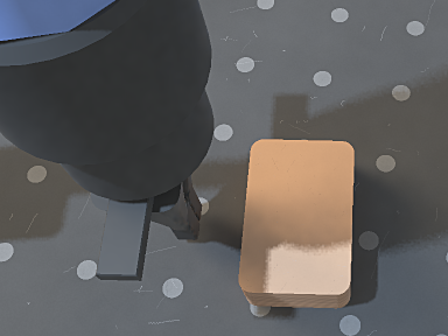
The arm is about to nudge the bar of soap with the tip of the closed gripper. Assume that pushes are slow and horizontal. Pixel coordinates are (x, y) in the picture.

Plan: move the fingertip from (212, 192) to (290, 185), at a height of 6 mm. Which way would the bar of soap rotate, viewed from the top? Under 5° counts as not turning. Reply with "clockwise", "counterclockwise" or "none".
clockwise
